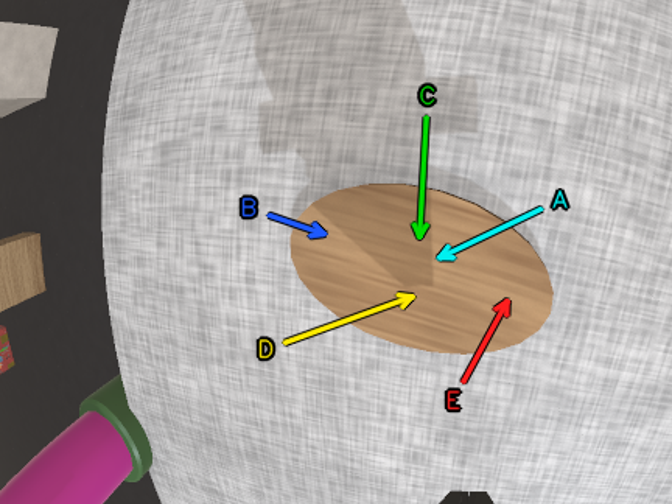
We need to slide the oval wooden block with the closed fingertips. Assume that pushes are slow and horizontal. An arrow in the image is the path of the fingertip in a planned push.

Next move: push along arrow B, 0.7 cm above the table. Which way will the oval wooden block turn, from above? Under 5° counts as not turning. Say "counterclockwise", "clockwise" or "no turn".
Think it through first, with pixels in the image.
The push goes from (269, 215) to (324, 234).
In the image, it goes mostly right.
The center of mass is at (418, 268).
The push's line passes through the center of mass.
Pushing right, through the center of mass, slides it with almost no turn.
Answer: no turn
